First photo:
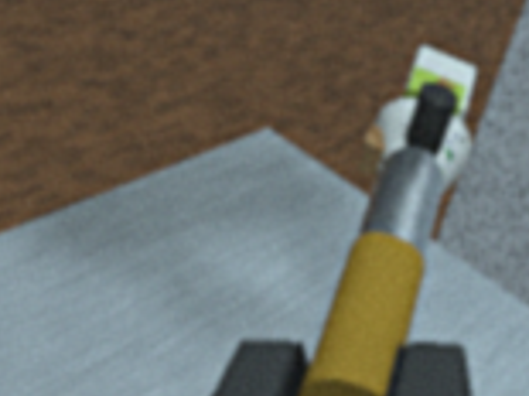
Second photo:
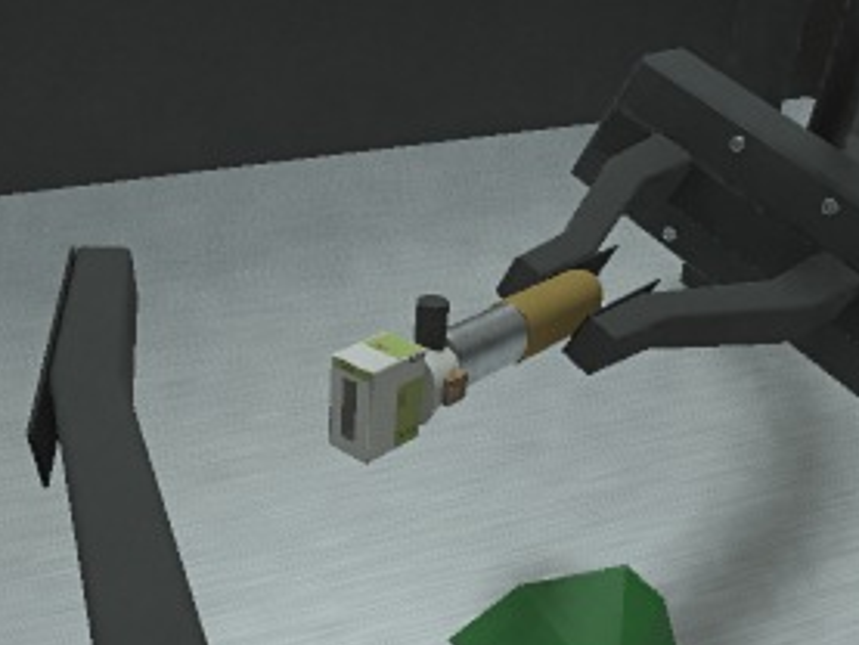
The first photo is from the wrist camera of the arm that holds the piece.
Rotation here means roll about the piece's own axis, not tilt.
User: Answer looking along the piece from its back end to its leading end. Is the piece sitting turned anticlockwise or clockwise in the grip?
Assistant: clockwise
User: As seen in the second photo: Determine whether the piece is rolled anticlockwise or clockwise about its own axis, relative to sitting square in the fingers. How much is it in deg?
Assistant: anticlockwise, 24.2°
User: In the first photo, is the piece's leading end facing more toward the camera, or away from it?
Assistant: away
